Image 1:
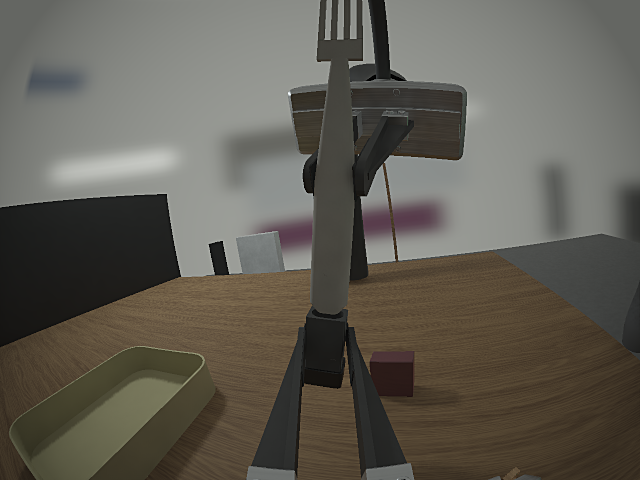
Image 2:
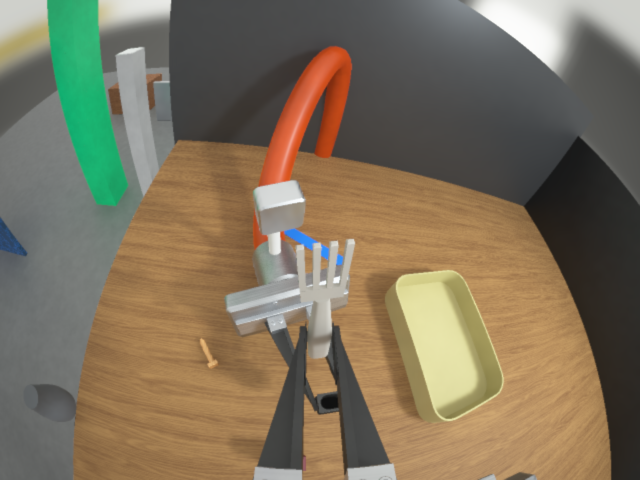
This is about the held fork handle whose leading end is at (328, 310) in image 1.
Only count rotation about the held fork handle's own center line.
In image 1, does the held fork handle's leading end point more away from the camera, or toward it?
away
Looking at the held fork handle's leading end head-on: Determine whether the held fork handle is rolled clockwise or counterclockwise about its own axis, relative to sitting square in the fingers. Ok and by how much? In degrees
8.3 degrees clockwise
